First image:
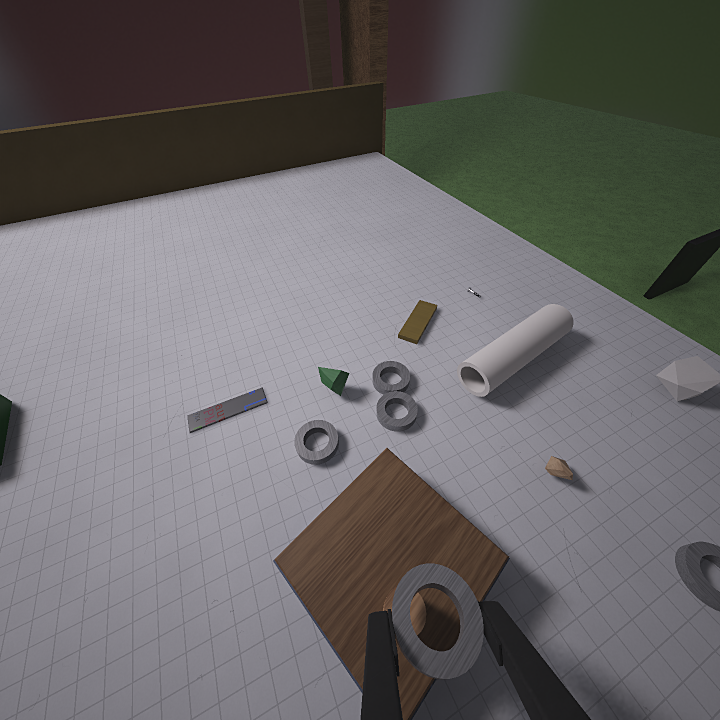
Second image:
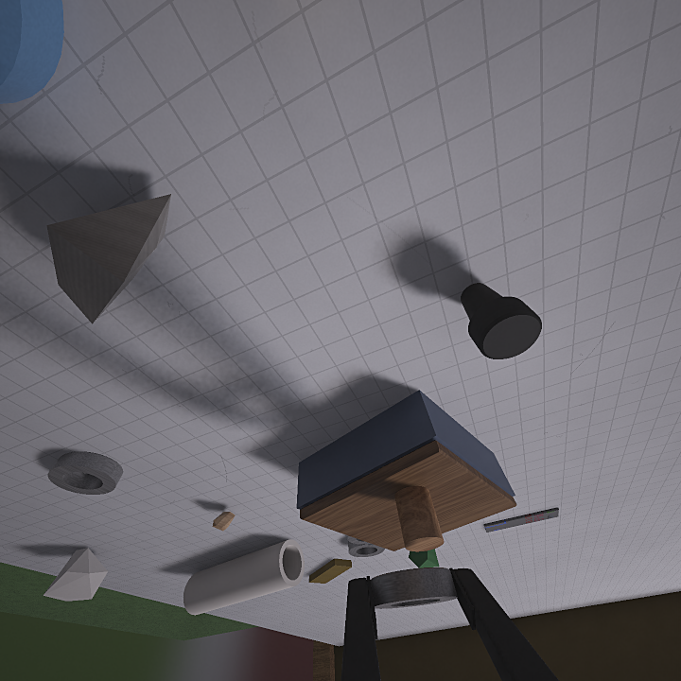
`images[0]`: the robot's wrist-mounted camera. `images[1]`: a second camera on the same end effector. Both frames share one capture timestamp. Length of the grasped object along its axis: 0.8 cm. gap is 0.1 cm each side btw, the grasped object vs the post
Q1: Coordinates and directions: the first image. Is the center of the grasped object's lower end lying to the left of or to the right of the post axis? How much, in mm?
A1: Right, 9.8 mm
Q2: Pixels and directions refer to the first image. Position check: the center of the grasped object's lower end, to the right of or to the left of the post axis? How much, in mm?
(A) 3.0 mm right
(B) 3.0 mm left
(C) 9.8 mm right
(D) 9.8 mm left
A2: C
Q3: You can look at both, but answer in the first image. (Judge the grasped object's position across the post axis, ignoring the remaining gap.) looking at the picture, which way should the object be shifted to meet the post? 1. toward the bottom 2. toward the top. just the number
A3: 2
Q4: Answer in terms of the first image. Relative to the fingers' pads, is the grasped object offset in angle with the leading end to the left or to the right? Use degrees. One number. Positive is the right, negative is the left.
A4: 0.6
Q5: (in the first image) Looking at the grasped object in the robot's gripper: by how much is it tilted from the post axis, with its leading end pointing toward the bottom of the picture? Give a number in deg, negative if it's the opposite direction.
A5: 6.0
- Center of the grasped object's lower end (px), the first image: x=434, y=618
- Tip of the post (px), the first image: x=405, y=610
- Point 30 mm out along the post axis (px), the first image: x=412, y=607
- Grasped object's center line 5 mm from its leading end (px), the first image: x=435, y=616
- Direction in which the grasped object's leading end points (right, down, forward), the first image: [0.05, 0.72, 0.69]
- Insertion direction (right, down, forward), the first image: [0.03, 0.65, 0.76]
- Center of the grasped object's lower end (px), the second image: x=409, y=575
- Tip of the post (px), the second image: x=424, y=544
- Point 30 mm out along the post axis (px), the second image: x=448, y=642
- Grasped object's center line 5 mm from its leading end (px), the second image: x=412, y=591
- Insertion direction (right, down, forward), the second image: [-0.06, -0.61, 0.79]
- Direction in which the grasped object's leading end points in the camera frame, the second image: [-0.08, -0.69, 0.72]
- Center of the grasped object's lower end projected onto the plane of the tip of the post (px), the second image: x=403, y=543
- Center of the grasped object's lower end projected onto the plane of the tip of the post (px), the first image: x=430, y=619
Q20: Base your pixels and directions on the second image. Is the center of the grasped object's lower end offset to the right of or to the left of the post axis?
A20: Left
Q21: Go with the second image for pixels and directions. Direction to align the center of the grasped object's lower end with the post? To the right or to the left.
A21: Right
